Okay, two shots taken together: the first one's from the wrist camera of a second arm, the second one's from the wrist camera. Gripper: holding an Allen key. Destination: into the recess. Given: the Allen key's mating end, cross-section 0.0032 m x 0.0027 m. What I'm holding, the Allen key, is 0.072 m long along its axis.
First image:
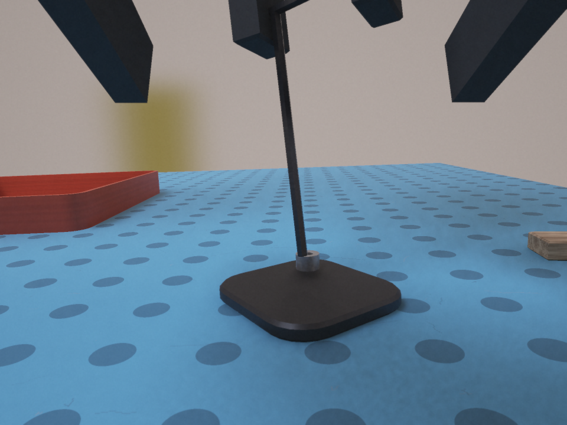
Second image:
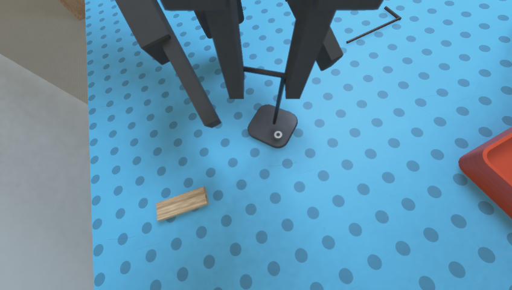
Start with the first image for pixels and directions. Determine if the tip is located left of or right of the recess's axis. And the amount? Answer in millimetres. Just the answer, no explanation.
left, 1.4 mm
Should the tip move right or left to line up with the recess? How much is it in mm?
right, 1.4 mm
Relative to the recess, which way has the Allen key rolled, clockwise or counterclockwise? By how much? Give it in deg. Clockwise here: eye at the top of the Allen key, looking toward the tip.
Hard to tell from this view: probably between 5° clockwise and 38° counterclockwise. A closer look or another angle would help.
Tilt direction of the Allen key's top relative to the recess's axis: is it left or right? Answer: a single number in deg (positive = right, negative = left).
-5
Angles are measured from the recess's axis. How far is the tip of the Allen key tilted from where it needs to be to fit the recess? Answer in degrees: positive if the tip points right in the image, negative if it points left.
+5°
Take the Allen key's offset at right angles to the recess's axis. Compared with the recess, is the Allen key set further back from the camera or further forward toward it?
Further forward
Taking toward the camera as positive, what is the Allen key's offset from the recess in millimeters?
11.5 mm
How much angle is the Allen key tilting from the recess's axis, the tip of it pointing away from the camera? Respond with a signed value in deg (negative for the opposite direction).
-8
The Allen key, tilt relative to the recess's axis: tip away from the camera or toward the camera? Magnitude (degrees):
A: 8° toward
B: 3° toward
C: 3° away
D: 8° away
A
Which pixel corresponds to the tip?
(302, 255)
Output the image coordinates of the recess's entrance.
(307, 253)
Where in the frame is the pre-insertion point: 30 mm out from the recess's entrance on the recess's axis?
(304, 158)
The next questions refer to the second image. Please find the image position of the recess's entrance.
(278, 134)
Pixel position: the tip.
(274, 123)
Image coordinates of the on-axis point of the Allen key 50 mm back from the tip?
(280, 94)
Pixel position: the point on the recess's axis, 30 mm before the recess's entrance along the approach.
(276, 118)
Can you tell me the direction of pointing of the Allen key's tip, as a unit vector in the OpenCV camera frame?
[0.00, 0.28, 0.96]
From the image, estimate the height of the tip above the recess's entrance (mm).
2.6 mm
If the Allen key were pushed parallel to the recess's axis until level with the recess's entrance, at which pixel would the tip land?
(274, 124)
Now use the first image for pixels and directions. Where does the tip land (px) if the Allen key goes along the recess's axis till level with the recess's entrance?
(303, 264)
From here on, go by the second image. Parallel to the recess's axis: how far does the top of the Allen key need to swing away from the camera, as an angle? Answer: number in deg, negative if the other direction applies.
6
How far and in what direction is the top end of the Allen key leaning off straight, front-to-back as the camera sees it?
6° toward the camera
